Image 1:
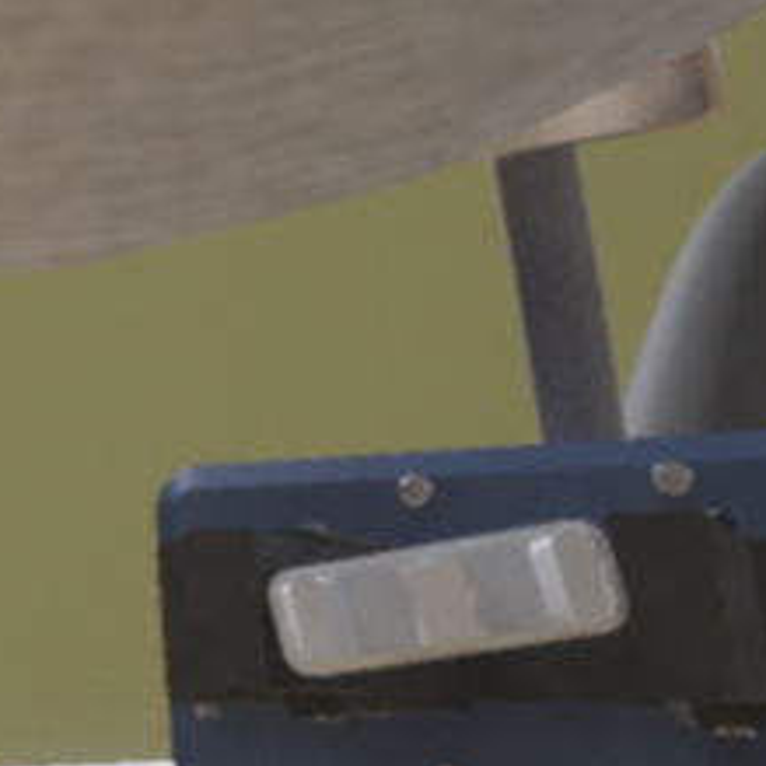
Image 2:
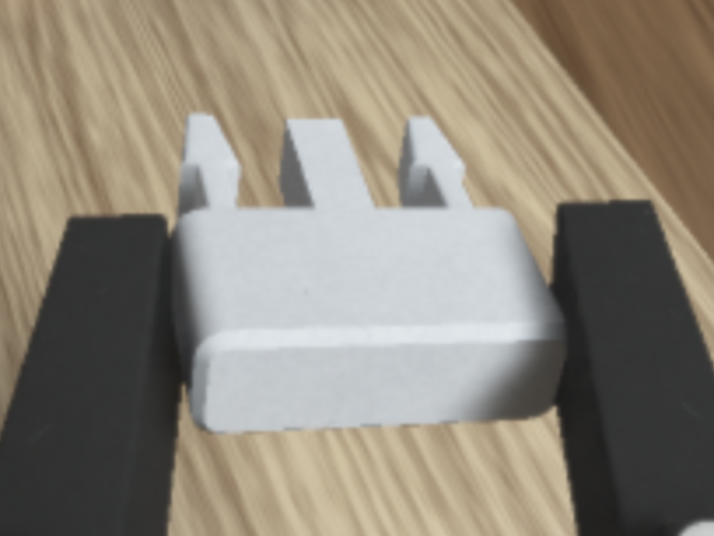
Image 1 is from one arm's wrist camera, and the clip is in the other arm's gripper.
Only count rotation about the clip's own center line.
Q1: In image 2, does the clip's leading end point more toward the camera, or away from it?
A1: away
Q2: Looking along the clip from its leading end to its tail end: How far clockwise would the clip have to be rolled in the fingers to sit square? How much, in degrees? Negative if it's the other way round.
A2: 9
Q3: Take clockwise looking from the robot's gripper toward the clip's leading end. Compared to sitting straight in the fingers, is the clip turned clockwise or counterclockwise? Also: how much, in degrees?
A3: 9 deg clockwise
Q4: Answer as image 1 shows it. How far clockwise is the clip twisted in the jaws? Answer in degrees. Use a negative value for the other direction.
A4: -9
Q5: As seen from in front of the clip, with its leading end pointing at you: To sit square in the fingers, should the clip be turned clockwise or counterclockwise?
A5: clockwise
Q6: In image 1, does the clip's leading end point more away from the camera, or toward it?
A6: toward
